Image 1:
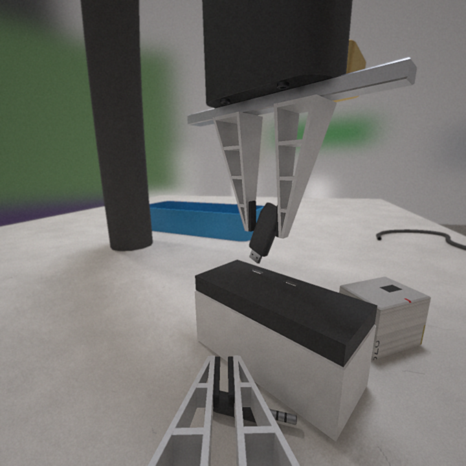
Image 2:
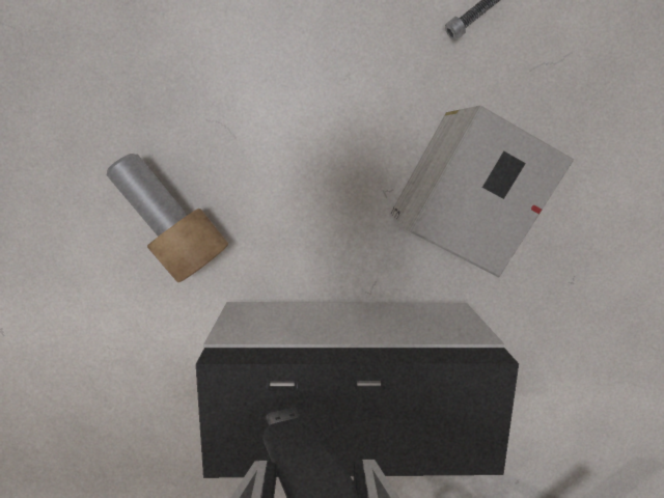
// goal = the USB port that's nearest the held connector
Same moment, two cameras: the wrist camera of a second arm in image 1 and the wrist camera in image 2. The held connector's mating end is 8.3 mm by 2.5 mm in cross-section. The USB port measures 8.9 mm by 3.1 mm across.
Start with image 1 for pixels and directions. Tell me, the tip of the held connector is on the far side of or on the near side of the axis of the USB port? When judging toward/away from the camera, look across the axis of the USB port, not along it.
near side
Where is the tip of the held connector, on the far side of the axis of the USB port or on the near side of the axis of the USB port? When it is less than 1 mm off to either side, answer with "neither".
near side
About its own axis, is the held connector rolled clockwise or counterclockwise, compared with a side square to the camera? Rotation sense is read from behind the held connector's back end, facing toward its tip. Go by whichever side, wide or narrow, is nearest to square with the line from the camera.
clockwise
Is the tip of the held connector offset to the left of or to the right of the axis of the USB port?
left
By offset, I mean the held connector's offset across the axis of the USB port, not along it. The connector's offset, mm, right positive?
-1.6 mm
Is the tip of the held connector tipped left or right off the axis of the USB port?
left
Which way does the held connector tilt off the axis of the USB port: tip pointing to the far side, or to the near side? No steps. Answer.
far side
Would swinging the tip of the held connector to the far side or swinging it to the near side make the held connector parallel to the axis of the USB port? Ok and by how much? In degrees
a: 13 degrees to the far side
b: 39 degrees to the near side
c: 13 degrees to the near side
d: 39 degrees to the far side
c
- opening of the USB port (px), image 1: [256, 271]
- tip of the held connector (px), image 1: [254, 260]
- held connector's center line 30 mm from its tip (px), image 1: [270, 216]
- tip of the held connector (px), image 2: [281, 413]
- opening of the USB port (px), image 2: [281, 386]
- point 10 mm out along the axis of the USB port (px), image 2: [278, 407]
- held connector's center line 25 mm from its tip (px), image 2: [315, 479]
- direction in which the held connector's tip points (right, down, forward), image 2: [-0.39, -0.21, 0.90]
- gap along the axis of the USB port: 8.2 mm
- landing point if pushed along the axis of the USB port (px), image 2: [283, 395]
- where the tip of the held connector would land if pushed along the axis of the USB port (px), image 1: [254, 272]
